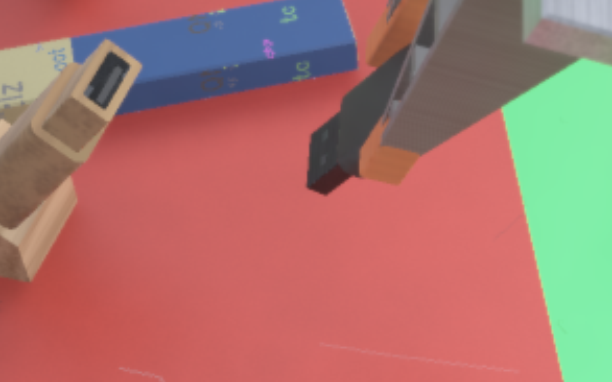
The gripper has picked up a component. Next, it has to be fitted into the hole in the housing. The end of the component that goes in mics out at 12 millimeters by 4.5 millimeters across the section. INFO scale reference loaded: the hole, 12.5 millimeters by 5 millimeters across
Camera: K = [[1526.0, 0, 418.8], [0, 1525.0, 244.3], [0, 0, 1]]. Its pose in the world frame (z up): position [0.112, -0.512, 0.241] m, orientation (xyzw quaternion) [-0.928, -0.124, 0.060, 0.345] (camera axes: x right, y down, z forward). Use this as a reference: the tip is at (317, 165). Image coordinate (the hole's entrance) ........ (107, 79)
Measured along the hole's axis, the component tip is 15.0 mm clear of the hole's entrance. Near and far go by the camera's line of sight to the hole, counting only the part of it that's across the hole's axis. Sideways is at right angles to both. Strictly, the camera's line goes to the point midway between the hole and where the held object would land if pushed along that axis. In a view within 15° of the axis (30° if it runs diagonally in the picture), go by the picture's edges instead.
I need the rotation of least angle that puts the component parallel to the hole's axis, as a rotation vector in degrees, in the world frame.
[0, 0, 0]

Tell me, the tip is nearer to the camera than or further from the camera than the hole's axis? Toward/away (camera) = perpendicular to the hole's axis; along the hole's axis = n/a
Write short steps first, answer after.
Tip at (317, 165), hole at (107, 79)
Gap along the axis ≈ 15.0 mm
Pushed straight in, it lands at (275, 198)
Its miss has a component of 43.7 px further from the camera
Scale that way ≈ 4.05 px/mm
Offset = 43.7 / 4.05 = 10.8 mm
=> further

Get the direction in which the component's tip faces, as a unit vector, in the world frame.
[-0.64, 0.00, -0.77]

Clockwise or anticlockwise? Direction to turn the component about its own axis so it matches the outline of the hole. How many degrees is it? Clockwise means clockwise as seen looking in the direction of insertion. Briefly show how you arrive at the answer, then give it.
Across its tip, its midline runs from (307, 161) to (327, 169)
Matched to the hole, that would run from (308, 158) to (327, 172)
So it's rolled about 18° anticlockwise
=> 18° clockwise

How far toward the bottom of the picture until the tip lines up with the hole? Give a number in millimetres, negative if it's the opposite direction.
-37.2

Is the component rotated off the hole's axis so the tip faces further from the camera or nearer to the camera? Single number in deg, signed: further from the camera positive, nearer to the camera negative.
0

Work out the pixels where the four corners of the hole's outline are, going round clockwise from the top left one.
(109, 49), (131, 65), (105, 110), (82, 94)

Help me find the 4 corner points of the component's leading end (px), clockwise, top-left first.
(309, 134), (329, 142), (326, 196), (305, 188)

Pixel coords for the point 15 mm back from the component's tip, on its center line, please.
(363, 129)

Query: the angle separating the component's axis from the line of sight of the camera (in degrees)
44

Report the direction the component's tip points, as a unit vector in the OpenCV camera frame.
[-0.59, 0.39, 0.71]

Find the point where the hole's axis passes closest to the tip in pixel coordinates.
(145, 40)
